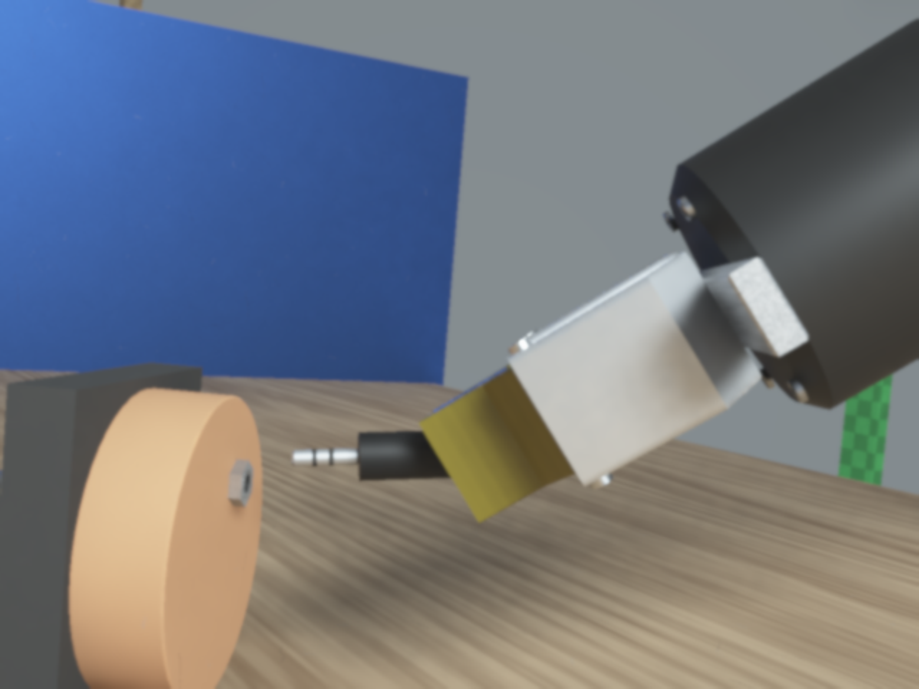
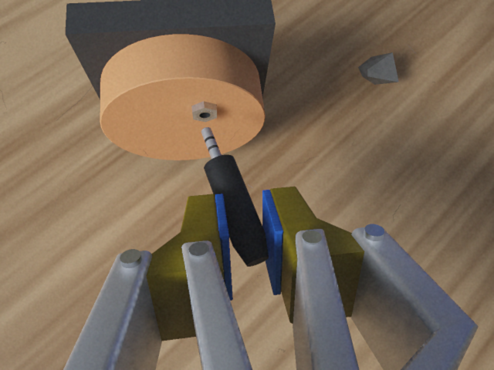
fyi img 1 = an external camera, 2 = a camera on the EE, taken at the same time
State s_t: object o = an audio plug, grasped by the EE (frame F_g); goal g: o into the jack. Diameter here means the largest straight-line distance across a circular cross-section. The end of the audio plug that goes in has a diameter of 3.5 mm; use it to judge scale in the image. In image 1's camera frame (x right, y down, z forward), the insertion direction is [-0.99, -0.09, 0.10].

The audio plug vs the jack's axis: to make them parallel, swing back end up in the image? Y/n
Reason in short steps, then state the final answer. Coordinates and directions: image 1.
Tip at (291, 458)
20 mm back along its center line: (387, 455)
If it were straight, that would be at (386, 467)
The difference has a component of 12.4 px up in the image
At about 4.8 px/mm, that's 12.4 / 4.8 = 2.6 mm
Its back end leans asin(2.6 / 20) = 7° that way, so its tip points down in the image
Final answer: No

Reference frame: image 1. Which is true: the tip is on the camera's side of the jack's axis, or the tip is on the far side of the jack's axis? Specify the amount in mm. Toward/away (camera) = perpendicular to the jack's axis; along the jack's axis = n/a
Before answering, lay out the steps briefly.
Image 1: tip at (291, 458), jack at (247, 483)
Image 2: tip at (205, 129), jack at (204, 115)
Let g be the gap along the axis, d the offset away from image 1's camera, and s the offset downward in image 1
s ≈ -6.2 mm
In image 1 it looks 8.5 mm out along the axis: 0.96 g + 0.27 d = 8.5
In image 2 it looks -0.2 mm across the axis (right is positive): 0.98 d - 0.18 s = -0.2
Solving: g = 9.2 mm, d = -1.3 mm
Final answer: Camera's side, 1.3 mm

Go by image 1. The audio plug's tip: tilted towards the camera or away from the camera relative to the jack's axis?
Towards

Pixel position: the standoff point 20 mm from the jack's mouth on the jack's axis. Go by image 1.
(340, 493)

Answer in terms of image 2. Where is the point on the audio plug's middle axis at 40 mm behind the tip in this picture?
(247, 236)

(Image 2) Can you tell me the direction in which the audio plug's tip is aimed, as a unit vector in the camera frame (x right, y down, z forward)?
[-0.35, -0.85, 0.39]

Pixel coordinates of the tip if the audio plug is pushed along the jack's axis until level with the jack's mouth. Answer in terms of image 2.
(203, 105)

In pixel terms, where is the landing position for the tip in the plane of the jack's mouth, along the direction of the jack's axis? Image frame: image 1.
(248, 454)

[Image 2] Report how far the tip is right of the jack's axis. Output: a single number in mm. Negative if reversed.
-0.2

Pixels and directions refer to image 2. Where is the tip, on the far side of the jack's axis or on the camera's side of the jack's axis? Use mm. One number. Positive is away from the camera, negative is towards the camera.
-6.4

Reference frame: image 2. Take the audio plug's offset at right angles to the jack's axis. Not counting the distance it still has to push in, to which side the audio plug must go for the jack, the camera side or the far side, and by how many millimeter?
To the far side, 6.4 mm.
